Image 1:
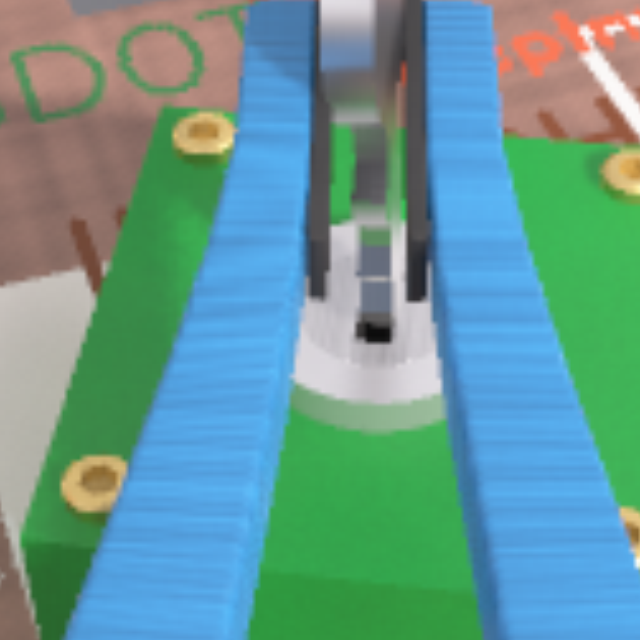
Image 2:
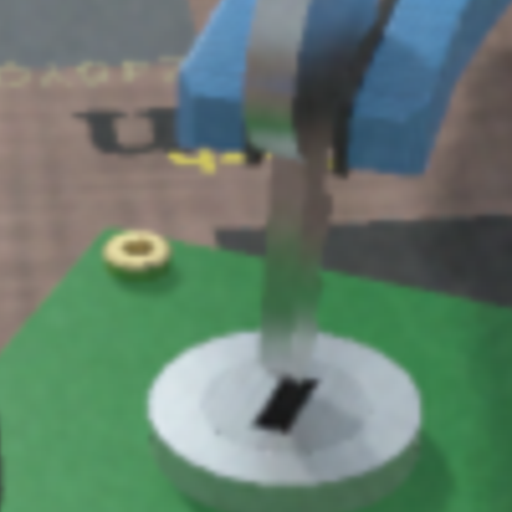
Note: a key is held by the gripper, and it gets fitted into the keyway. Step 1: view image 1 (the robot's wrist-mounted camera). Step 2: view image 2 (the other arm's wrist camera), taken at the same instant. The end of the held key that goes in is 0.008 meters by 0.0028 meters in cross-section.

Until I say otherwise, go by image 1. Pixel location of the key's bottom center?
[382, 314]

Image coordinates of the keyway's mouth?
[378, 307]

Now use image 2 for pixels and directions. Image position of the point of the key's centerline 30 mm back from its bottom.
[313, 51]

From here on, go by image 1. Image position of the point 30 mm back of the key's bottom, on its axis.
[368, 16]

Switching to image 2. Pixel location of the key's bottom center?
[289, 371]

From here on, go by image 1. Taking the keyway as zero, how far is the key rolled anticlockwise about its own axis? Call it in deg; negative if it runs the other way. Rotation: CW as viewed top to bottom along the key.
-1

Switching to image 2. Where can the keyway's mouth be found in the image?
[285, 403]

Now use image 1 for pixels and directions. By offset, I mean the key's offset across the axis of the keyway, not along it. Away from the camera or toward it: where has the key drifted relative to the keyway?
Toward it

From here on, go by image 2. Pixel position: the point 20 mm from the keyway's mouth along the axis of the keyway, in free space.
[292, 190]

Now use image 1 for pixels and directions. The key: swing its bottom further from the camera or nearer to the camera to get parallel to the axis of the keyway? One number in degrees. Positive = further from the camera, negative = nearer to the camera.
3

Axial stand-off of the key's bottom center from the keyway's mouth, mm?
2 mm

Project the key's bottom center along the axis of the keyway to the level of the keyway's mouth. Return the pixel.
[381, 327]

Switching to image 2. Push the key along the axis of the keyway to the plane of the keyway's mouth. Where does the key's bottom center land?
[288, 387]

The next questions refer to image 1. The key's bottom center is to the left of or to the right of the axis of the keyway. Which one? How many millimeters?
0 mm

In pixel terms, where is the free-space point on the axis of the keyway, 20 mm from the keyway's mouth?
[381, 128]

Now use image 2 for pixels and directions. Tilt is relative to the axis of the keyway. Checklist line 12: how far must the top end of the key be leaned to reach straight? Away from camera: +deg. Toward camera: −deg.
3°
